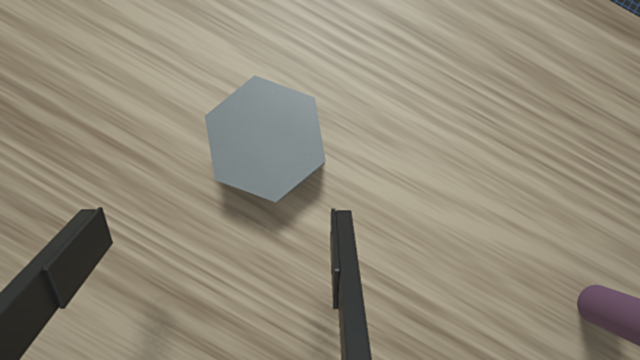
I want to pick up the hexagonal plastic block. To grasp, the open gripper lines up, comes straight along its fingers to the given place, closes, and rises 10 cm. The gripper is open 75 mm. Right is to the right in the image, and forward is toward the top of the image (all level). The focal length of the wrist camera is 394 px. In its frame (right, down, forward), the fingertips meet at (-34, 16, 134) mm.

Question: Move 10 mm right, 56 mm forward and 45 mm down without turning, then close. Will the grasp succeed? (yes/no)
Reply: no

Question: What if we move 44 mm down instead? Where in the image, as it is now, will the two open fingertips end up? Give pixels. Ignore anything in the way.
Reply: (160, 216) and (326, 217)

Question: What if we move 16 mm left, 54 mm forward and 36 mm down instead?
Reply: (115, 92) and (289, 93)

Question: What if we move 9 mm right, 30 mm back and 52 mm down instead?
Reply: (186, 278) and (346, 279)

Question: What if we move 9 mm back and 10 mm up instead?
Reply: (91, 256) and (331, 257)

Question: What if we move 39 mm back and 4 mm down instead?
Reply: (112, 338) and (330, 338)

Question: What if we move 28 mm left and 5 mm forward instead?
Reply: (26, 209) and (248, 210)

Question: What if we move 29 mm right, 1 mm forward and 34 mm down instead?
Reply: (220, 215) and (396, 216)

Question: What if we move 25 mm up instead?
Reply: (61, 233) and (333, 234)
